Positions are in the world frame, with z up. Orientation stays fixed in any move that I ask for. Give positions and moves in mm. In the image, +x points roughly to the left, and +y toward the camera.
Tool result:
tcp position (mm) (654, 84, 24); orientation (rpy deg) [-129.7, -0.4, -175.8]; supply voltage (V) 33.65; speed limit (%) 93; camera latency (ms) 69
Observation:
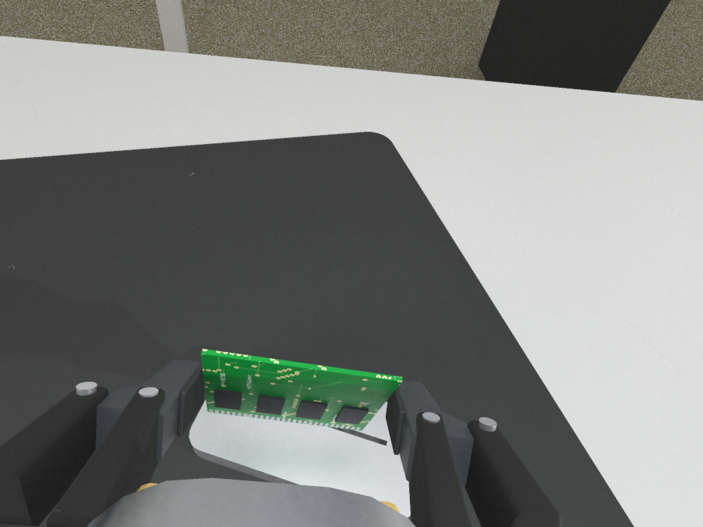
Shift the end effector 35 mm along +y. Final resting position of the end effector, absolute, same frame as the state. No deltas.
(654, 119, 24)
